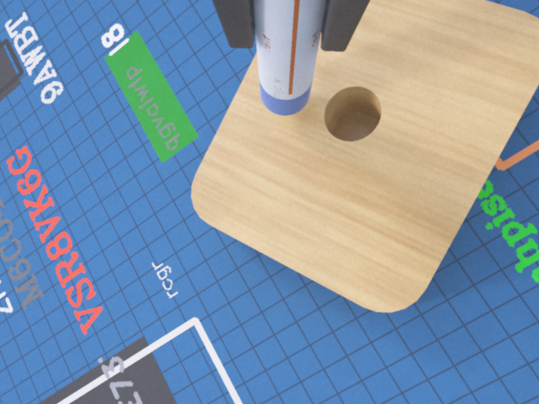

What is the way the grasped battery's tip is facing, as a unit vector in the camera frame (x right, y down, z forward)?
[0.02, 0.06, 1.00]
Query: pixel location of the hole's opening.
[352, 113]
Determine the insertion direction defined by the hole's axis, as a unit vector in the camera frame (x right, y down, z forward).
[0.28, 0.08, 0.96]
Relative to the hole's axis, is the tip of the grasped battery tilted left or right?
Left
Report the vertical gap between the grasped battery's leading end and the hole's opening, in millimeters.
7 mm
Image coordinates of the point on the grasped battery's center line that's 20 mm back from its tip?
[287, 53]
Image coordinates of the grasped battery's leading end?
[285, 91]
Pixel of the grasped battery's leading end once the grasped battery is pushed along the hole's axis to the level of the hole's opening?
[290, 102]
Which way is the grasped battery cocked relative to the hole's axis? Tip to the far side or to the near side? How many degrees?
Far side, 6 deg
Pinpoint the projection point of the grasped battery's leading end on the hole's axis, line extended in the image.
[350, 103]
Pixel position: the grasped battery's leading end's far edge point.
[277, 68]
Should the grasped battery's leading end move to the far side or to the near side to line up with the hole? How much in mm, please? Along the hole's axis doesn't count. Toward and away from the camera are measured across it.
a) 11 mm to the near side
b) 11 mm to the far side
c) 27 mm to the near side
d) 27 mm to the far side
a
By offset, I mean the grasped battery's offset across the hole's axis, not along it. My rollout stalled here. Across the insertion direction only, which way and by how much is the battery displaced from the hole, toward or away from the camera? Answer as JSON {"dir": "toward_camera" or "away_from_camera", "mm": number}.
{"dir": "away_from_camera", "mm": 11}
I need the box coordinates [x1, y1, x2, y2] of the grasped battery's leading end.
[260, 67, 310, 116]
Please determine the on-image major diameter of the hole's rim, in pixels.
59 px
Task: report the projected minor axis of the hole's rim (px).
52 px
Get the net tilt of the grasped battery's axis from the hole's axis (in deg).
15 deg
